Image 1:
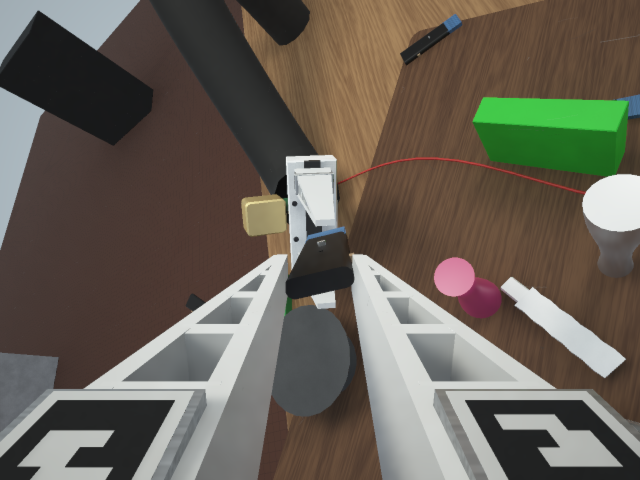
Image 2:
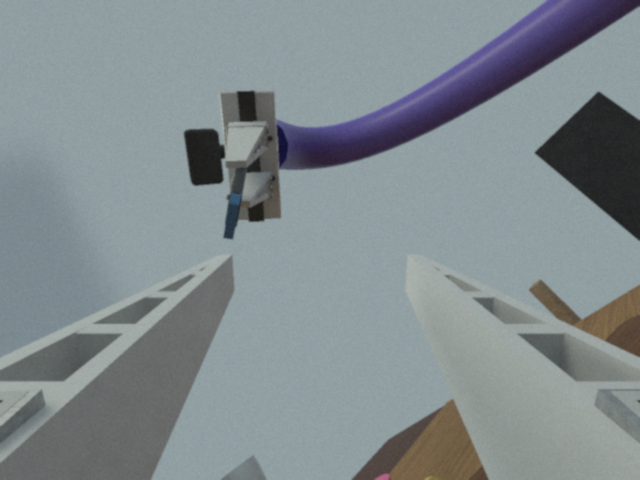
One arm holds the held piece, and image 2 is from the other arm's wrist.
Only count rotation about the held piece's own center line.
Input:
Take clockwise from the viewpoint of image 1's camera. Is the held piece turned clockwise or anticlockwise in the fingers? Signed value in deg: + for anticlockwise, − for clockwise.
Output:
15

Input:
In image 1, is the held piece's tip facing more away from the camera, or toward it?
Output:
away

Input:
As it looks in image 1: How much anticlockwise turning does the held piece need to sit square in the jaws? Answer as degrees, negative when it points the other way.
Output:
-15
